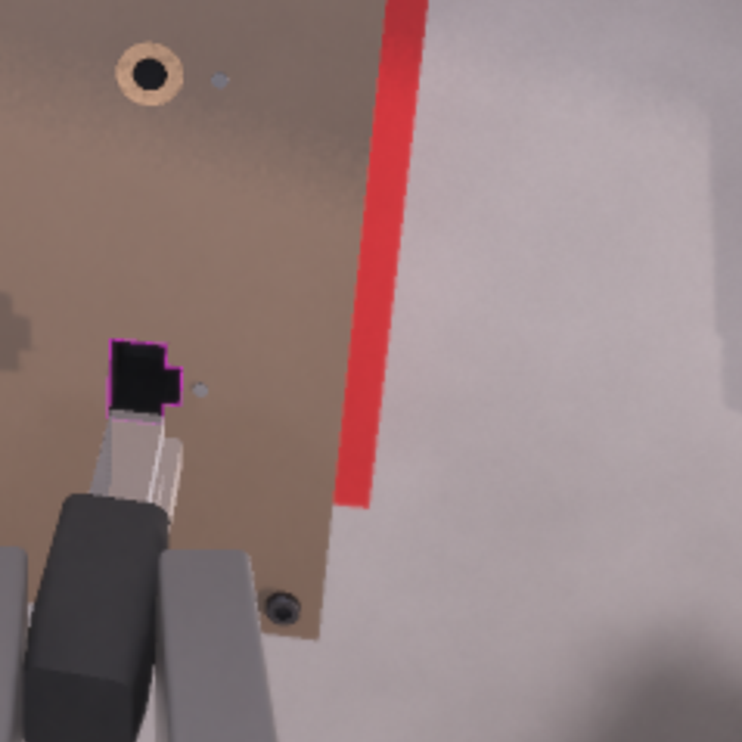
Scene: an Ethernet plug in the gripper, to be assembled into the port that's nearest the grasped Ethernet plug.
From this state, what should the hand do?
Tilt the Ethernet plug's rear end 5° closer to the camera, pivoting on its tip. Shift the Ethernet plug 1.6 mm left and 0.8 mm farther from the camera. Then guide it straight in.
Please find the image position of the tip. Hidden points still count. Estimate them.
(137, 448)
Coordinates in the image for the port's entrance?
(137, 382)
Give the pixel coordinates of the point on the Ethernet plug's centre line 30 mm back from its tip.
(91, 653)
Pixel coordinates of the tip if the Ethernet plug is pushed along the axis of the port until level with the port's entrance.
(149, 379)
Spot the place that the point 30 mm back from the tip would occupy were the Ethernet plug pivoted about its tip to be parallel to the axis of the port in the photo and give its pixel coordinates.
(104, 637)
